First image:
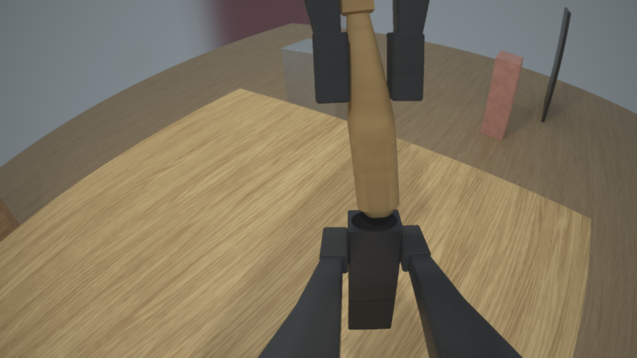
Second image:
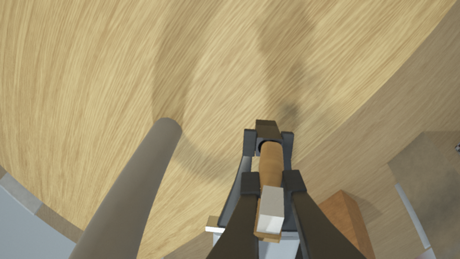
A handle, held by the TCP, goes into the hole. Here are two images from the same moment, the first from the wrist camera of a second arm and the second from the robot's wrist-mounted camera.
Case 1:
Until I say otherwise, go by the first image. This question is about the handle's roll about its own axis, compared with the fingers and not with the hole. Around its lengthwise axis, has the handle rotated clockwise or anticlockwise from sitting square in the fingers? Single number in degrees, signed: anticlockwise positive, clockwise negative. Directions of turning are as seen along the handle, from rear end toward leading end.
-9

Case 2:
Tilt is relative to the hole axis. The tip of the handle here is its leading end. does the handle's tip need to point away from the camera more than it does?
no

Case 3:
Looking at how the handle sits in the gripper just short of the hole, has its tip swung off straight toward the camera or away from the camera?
Its tip has swung 2° away from the camera.

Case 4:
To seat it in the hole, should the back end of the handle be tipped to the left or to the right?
right

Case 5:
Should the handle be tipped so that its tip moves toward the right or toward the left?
Its tip should move toward the left.

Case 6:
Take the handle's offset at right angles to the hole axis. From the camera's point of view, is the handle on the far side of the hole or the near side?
The far side

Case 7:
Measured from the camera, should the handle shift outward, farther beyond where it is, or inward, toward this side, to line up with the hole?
Inward
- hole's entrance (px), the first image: [374, 220]
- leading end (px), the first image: [378, 212]
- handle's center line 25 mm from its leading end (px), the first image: [374, 152]
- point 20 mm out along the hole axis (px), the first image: [375, 172]
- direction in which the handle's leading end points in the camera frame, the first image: [0.15, 0.89, 0.43]
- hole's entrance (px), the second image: [269, 147]
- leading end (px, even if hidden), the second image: [271, 147]
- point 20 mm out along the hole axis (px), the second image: [271, 158]
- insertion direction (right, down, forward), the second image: [0.09, -0.30, 0.95]
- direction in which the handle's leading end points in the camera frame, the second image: [0.19, -0.31, 0.93]
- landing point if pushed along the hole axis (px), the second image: [271, 145]
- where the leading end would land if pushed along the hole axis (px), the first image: [378, 217]

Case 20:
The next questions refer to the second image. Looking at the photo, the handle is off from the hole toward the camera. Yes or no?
Yes

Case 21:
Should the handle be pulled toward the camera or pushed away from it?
pushed

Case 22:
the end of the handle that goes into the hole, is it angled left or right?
right

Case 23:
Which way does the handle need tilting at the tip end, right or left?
Left
